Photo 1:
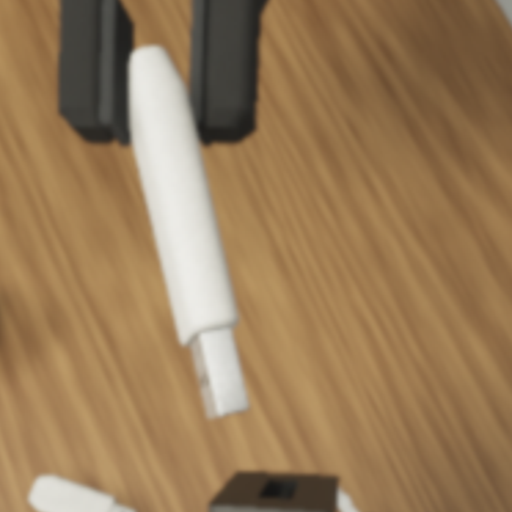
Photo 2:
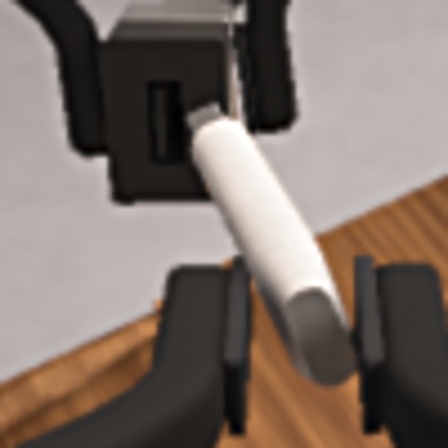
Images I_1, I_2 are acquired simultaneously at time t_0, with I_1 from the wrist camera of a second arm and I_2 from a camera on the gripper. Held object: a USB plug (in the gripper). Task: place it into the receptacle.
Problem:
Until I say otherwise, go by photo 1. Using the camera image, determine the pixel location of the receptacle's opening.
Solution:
(279, 488)
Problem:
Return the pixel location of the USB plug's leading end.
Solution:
(228, 414)
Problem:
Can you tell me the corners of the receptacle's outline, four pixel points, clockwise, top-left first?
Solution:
(268, 479), (299, 481), (291, 499), (257, 497)
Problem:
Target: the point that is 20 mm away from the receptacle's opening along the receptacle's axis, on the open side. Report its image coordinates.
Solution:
(283, 354)
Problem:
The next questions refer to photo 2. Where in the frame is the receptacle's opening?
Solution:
(165, 123)
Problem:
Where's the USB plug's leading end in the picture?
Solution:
(217, 146)
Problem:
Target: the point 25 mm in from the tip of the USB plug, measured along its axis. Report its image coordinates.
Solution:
(260, 226)
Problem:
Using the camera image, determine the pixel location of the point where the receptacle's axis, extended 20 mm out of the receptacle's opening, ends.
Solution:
(149, 167)
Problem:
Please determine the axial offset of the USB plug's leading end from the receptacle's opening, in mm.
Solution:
10.9
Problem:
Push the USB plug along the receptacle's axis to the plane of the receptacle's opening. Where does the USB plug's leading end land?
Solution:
(222, 123)
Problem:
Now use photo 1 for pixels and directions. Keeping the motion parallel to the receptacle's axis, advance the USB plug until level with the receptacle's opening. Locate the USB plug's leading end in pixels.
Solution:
(227, 485)
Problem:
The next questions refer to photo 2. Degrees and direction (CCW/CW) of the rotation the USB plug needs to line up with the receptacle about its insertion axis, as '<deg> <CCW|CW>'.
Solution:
21.1 CW
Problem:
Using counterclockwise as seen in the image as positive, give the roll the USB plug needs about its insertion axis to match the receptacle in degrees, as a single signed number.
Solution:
-21.1
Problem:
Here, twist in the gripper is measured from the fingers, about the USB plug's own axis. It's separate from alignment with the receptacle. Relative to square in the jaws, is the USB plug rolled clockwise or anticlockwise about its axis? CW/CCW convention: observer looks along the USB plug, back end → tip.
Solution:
anticlockwise
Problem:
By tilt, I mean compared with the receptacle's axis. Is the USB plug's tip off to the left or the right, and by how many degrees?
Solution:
The left, 16.0°
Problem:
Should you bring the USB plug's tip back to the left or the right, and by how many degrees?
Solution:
The right, 16.0°
